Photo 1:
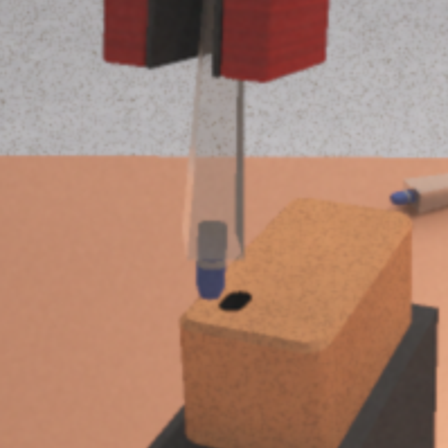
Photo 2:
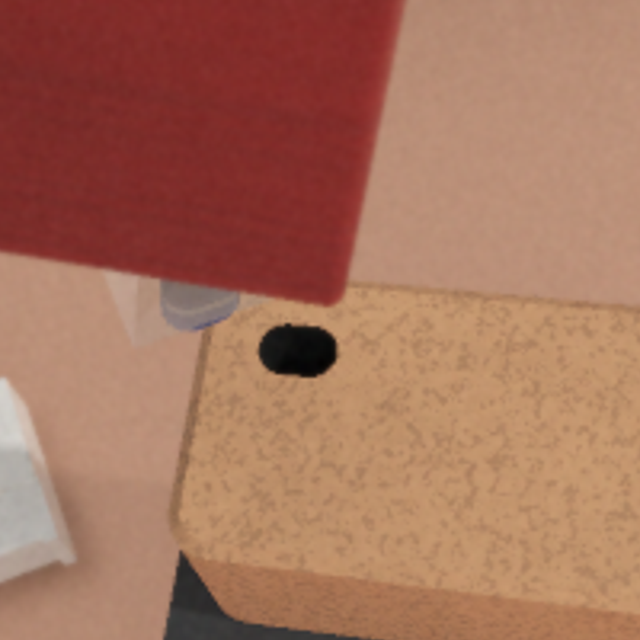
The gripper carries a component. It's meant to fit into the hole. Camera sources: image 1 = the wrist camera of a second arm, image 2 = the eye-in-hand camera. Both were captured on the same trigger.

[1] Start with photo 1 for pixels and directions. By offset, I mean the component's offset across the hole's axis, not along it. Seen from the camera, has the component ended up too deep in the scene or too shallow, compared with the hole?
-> Too shallow
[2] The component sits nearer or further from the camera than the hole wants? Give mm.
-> Nearer, 6.5 mm.
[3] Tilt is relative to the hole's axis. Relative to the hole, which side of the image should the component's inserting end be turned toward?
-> Right
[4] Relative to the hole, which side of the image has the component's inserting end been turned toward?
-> Left
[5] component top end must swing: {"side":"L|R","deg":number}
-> {"side":"L","deg":5}
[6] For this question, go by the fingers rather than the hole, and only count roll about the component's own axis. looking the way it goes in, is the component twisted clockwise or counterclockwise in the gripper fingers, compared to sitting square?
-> counterclockwise
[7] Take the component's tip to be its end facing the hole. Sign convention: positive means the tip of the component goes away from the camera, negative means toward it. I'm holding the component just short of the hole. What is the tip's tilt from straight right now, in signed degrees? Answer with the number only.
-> -9
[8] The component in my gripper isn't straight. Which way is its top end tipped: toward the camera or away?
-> Away from the camera.
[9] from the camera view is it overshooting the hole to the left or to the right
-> to the left
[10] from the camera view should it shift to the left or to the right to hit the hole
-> to the right
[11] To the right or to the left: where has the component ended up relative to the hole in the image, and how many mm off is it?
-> To the left, 4.1 mm
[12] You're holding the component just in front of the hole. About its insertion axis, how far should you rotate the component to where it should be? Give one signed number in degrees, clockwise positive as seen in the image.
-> +31°
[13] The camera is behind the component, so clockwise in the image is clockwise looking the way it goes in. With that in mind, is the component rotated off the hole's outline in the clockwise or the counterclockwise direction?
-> It's rotated off in the counterclockwise direction.
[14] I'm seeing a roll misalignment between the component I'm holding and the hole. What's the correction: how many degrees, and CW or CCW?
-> 31° CW
